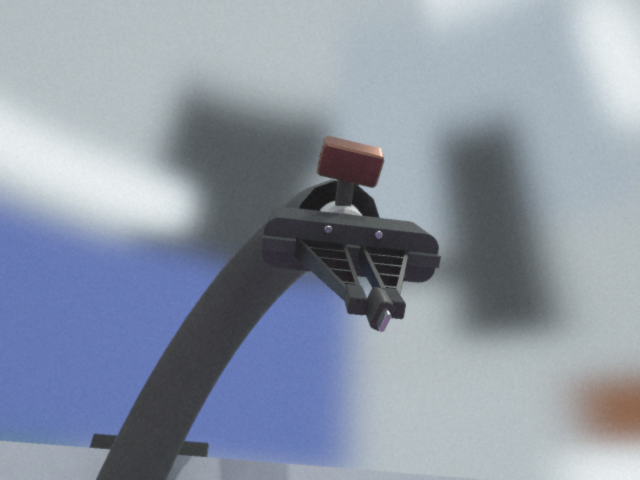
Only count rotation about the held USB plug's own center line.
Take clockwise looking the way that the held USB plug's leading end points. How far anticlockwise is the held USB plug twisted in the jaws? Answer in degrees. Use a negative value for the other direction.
17
